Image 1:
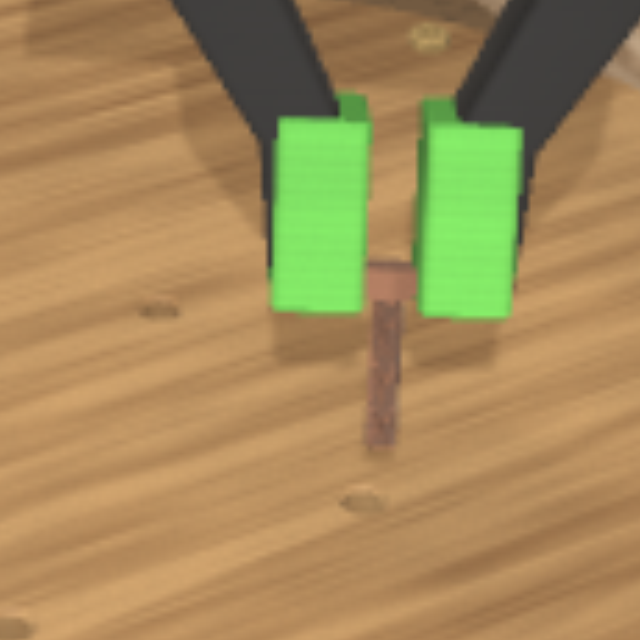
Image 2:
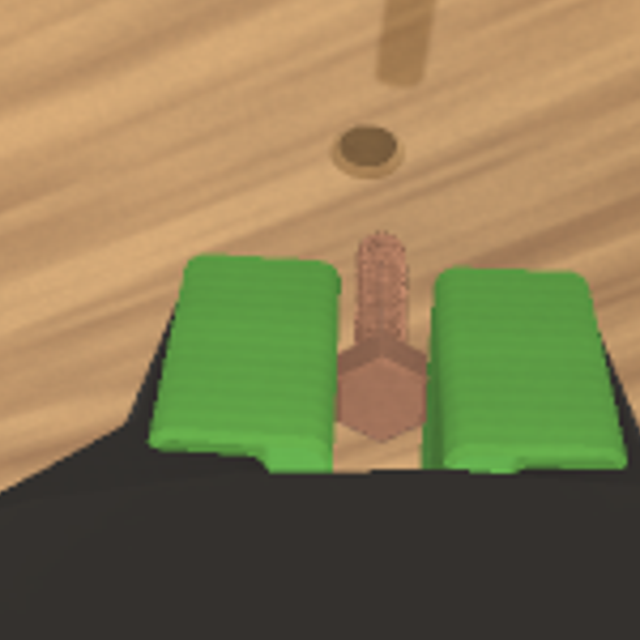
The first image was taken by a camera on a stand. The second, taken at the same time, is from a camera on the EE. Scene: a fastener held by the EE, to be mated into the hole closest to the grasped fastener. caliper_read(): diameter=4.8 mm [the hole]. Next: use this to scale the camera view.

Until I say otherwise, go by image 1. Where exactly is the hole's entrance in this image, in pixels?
[363, 499]

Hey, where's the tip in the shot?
[380, 444]

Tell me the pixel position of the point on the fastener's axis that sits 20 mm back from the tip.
[388, 280]

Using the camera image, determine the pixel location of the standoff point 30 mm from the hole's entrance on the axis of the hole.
[379, 291]

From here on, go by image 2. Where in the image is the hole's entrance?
[367, 152]

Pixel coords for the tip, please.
[381, 253]

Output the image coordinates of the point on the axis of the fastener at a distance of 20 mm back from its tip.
[381, 388]

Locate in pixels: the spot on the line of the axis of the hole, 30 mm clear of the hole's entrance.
[359, 443]

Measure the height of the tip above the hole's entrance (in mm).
9.6 mm

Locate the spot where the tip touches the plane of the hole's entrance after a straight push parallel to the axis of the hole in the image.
[383, 169]

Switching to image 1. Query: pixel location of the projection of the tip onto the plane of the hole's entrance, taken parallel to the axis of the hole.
[374, 508]

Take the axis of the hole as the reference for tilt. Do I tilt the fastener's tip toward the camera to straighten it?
No.

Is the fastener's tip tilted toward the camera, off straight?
Yes.

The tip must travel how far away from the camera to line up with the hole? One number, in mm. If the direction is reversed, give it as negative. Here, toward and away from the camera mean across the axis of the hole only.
1.8

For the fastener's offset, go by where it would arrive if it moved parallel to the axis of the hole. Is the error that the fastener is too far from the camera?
No
